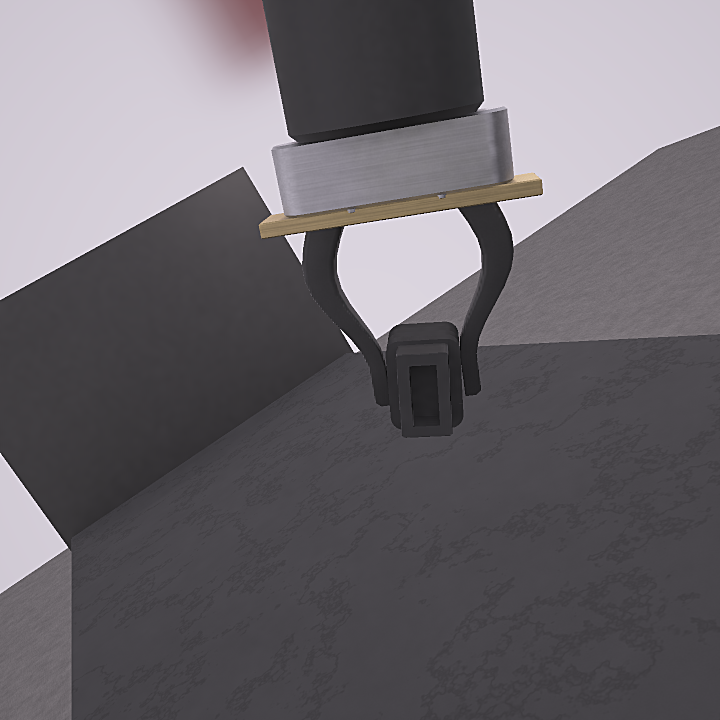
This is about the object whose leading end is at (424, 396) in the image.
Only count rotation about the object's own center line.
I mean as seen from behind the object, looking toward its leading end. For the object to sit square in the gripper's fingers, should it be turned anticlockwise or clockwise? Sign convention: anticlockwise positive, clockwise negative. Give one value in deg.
-5
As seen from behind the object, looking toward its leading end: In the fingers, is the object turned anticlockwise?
Yes
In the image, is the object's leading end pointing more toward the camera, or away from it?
Toward
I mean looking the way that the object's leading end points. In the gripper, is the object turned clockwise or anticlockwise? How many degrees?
Anticlockwise, 5°
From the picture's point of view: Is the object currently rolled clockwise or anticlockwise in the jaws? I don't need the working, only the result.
Clockwise
